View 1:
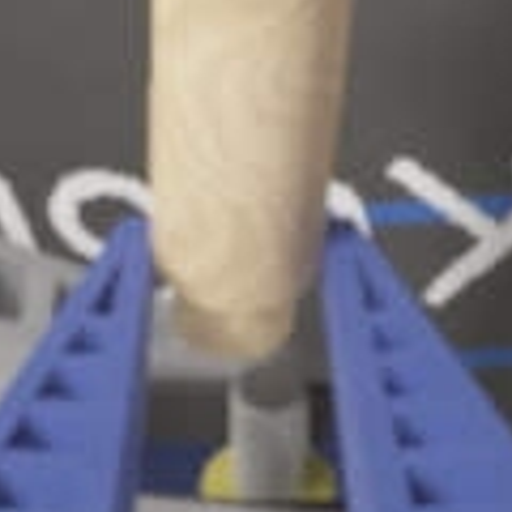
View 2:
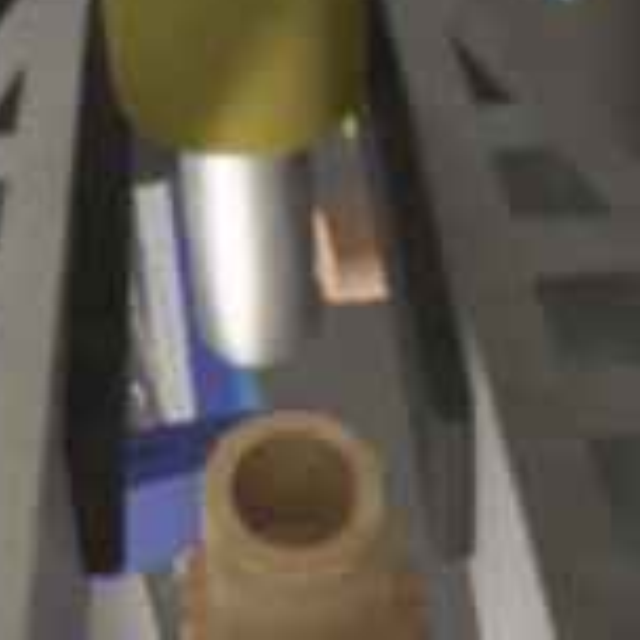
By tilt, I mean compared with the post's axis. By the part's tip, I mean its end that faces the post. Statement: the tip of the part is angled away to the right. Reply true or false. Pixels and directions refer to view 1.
false
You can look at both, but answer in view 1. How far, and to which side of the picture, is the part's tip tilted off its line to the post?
3° to the left
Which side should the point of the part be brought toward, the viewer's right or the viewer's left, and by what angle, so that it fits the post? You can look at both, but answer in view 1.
The viewer's right, 3°
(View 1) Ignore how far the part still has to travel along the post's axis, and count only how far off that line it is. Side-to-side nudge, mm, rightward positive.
4 mm
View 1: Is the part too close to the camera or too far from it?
Too far
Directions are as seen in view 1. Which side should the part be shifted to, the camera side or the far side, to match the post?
The camera side, 1 mm.
